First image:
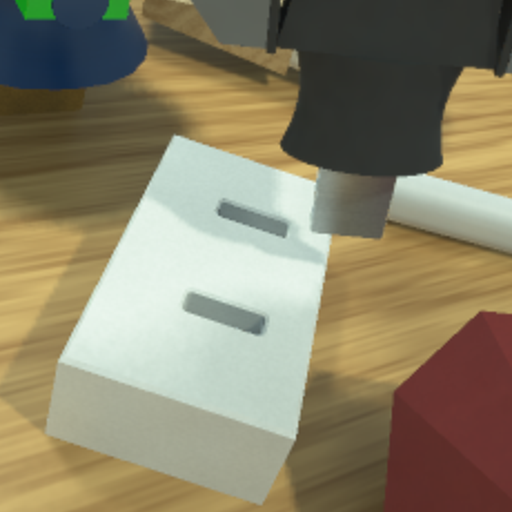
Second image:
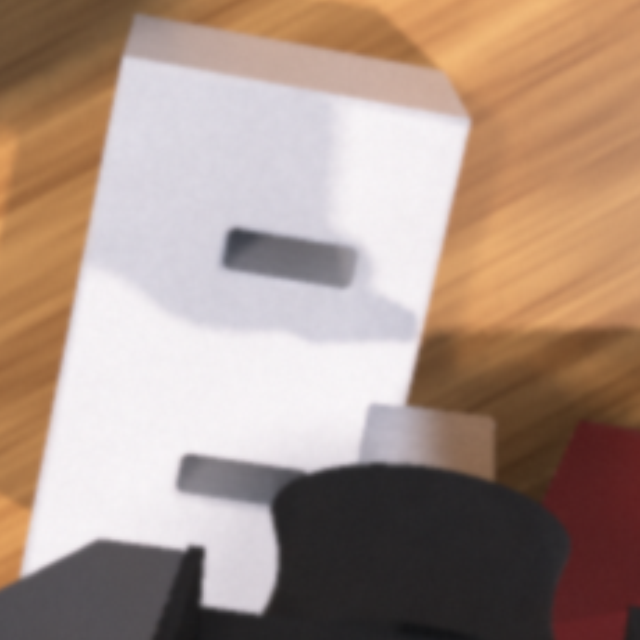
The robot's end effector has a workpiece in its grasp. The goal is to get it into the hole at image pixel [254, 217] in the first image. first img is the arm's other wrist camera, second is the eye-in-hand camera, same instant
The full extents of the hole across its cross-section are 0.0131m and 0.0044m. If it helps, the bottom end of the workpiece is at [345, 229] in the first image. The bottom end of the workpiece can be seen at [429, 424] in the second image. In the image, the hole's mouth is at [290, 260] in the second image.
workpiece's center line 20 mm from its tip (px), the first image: [365, 130]
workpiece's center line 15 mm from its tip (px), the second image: [419, 521]
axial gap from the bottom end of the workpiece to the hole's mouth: 11 mm
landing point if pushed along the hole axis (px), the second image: [414, 367]
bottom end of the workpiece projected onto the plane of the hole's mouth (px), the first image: [324, 276]

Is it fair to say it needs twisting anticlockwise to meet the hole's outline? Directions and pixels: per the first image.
No

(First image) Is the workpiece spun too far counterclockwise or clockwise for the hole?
Counterclockwise

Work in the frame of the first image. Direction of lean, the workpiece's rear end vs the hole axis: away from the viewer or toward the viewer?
toward

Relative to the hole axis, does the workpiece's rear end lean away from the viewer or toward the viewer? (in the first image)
toward

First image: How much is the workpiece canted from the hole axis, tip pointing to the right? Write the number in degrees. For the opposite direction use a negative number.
10.0

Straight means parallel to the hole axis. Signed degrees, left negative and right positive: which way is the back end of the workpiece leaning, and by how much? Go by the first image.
-10.0°

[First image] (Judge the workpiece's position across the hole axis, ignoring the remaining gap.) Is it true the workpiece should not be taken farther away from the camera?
No

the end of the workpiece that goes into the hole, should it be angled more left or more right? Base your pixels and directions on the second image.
left

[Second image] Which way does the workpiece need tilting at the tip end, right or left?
Left
